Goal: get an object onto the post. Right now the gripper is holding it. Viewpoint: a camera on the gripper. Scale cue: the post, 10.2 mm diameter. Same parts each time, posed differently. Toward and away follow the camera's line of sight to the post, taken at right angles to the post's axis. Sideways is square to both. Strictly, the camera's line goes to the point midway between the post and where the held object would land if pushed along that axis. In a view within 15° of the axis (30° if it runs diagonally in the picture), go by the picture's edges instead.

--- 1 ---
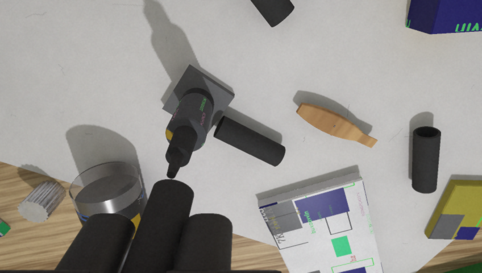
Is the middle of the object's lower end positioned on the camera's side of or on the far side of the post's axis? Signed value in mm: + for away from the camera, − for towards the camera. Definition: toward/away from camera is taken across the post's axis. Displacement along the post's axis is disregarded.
0.2
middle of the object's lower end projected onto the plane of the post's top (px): (178, 177)
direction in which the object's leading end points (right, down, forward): [0.07, -0.69, 0.72]

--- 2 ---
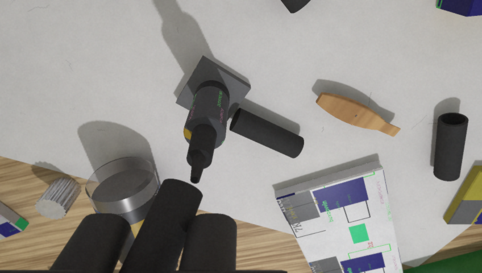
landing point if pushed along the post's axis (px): (185, 179)
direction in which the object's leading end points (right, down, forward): [0.27, -0.79, 0.54]

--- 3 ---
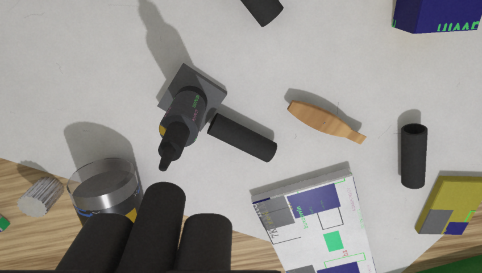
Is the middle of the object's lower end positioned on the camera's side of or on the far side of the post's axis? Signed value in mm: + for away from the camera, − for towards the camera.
1.5
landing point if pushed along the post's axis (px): (173, 175)
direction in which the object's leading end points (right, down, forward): [-0.07, -0.49, 0.87]

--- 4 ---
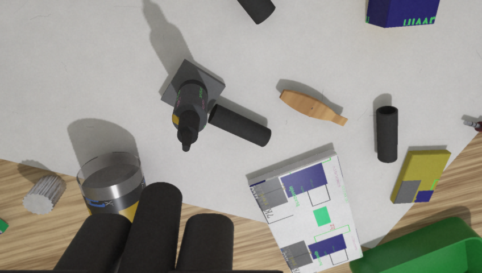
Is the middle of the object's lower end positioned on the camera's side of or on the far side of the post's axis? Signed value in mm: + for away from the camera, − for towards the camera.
3.1
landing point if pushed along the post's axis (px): (171, 152)
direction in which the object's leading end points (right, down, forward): [-0.12, -0.48, 0.87]

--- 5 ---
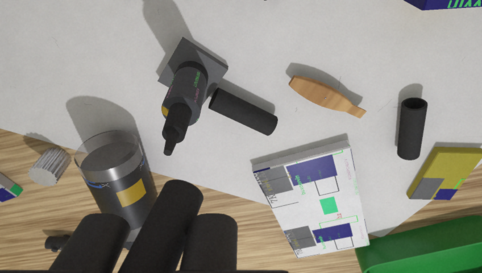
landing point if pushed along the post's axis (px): (192, 153)
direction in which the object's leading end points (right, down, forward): [0.22, -0.66, 0.71]

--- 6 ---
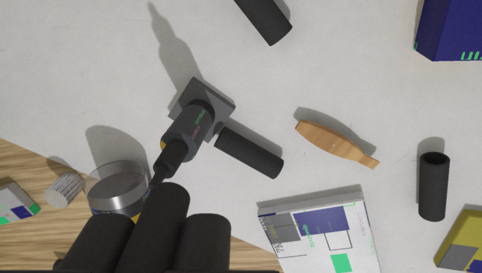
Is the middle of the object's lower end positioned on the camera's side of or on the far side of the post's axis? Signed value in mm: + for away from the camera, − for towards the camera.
-10.3
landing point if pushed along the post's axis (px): (179, 179)
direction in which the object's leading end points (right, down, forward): [0.00, -0.49, 0.87]

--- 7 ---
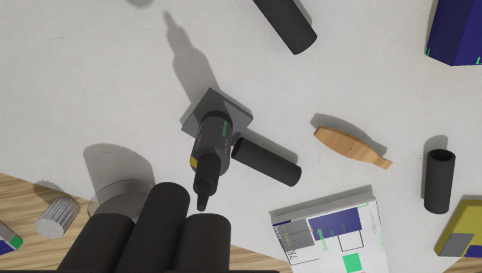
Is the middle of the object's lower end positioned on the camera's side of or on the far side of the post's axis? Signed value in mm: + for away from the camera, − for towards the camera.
-4.1
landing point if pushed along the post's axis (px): (171, 192)
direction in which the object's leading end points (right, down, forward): [0.00, -0.49, 0.87]

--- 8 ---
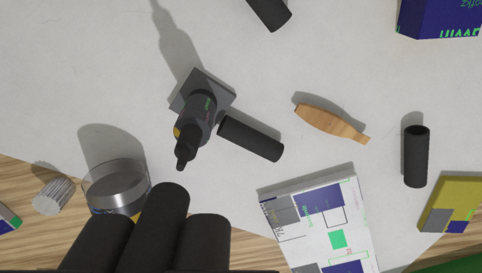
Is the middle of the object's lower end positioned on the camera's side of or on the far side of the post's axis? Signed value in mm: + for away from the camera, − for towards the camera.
0.0
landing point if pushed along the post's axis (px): (179, 168)
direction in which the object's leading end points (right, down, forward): [0.00, -0.49, 0.87]
